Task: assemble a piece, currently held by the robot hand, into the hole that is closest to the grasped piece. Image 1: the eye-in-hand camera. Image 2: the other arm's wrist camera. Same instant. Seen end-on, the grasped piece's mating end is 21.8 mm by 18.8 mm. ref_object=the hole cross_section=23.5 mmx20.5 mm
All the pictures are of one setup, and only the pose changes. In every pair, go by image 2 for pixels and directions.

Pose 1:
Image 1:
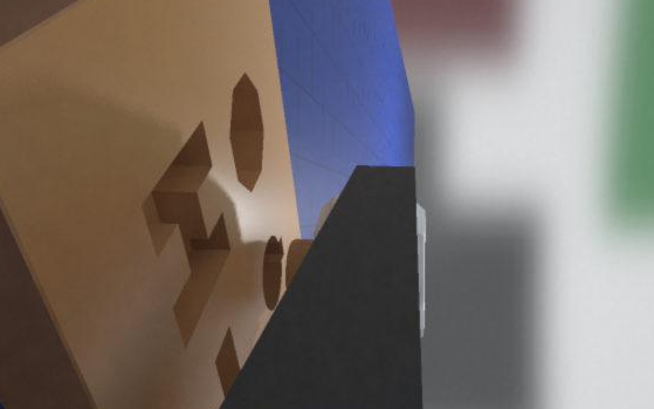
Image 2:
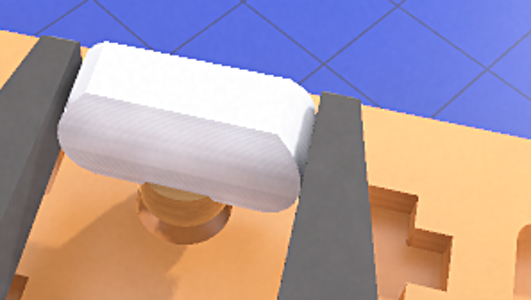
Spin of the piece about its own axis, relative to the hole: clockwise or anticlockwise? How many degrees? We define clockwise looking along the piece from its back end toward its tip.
0.0°

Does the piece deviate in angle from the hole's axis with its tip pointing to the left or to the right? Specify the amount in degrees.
Left, 0.2°

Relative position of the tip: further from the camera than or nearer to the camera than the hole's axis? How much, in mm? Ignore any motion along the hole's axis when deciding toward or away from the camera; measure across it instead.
Further, 0.1 mm

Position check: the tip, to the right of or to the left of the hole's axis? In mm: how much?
0.0 mm

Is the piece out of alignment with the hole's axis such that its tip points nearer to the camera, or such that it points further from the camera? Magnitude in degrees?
Nearer, 0.1°
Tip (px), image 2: (184, 188)
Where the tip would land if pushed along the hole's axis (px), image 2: (184, 201)

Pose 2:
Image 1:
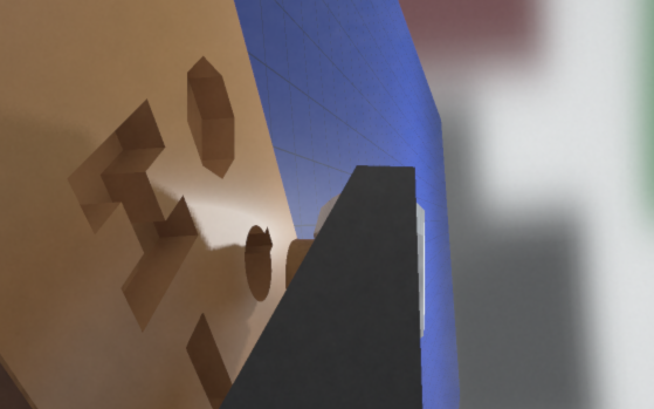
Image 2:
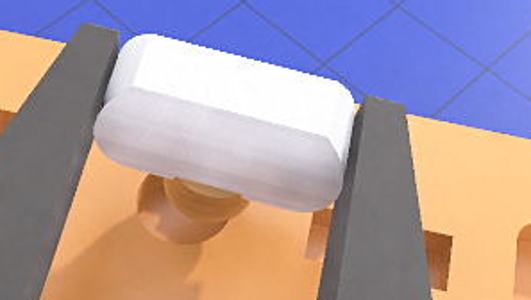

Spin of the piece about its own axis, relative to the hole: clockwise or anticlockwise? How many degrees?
Anticlockwise, 1.0°

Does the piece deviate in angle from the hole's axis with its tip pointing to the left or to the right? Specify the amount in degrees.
Left, 6.0°

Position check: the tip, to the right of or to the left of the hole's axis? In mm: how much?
Right, 4.8 mm

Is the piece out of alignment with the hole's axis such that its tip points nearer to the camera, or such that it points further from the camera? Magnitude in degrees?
Further, 0.9°
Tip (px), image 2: (208, 183)
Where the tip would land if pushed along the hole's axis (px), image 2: (206, 202)
